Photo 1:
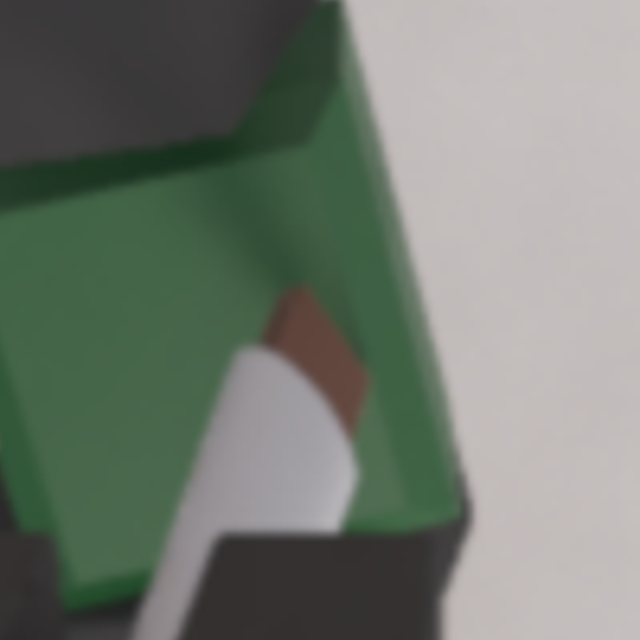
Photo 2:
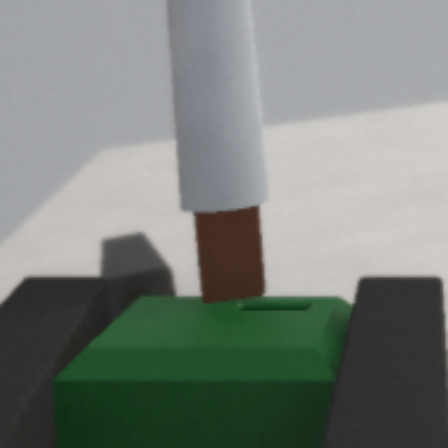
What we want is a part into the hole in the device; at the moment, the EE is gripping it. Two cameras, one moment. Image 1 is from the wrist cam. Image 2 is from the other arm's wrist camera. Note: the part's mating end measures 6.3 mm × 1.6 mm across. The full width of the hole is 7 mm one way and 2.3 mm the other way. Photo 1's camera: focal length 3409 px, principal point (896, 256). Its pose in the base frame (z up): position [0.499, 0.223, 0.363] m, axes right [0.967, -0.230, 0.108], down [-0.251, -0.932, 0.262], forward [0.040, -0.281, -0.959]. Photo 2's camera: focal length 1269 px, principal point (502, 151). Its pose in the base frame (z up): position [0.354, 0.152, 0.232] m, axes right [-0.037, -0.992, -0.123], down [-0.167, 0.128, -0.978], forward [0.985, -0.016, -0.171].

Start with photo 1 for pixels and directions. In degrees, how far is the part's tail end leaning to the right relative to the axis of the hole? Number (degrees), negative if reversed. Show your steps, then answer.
Leading end at (324, 337)
10 mm back along its center line: (292, 425)
If it were straight, that would be at (324, 422)
The difference has a component of 31.2 px to the left
At about 21.76 px/mm, that's 31.2 / 21.76 = 1.4 mm
Its tail end leans asin(1.4 / 10) = 8° that way, so its leading end points to the right
Final answer: -8
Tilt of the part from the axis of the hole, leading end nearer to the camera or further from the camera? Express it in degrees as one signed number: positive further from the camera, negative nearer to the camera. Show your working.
Leading end at (324, 337)
10 mm back along its center line: (292, 425)
If it were straight, that would be at (324, 422)
The difference has a component of 3.9 px further from the camera
At about 19.53 px/mm, that's 3.9 / 19.53 = 0.2 mm
Its tail end leans asin(0.2 / 10) = 1° that way, so its leading end points nearer to the camera
Final answer: -1
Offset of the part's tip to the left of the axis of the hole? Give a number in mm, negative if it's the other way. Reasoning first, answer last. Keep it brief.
Leading end at (324, 337), hole at (305, 418)
Gap along the axis ≈ 0.4 mm
Pushed straight in, it lands at (324, 334)
Its miss has a component of 18.1 px to the right
Scale that way ≈ 20.43 px/mm
Offset = 18.1 / 20.43 = 0.9 mm
Final answer: -0.9
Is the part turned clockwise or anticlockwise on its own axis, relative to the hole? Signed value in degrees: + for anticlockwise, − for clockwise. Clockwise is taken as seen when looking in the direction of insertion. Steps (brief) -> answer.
Across its leading end, its midline runs from (289, 287) to (359, 387)
Matched to the hole, that would run from (308, 280) to (339, 394)
So it's rolled about 19° anticlockwise
Final answer: 19
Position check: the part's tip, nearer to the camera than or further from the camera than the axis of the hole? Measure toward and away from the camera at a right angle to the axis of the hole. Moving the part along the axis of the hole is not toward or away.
nearer
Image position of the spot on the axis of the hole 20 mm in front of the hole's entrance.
(302, 605)
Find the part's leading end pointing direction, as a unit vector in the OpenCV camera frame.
[-0.01, -0.38, 0.92]
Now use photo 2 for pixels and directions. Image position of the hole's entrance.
(272, 306)
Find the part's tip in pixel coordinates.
(233, 296)
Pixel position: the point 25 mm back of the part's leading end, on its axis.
(213, 53)
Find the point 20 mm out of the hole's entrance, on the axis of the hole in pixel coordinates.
(266, 105)
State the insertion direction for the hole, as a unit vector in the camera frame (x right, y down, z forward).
[0.00, 0.99, 0.15]
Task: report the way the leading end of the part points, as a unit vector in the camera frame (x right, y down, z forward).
[0.02, 0.96, 0.29]
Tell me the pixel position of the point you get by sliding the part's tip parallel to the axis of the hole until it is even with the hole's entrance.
(234, 300)
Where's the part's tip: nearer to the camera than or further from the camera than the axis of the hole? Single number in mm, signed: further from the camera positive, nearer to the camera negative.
2.8
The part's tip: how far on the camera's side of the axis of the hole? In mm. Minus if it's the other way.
-2.8
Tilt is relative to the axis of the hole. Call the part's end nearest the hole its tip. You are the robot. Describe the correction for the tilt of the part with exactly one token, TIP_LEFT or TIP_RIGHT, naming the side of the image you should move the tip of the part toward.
TIP_LEFT
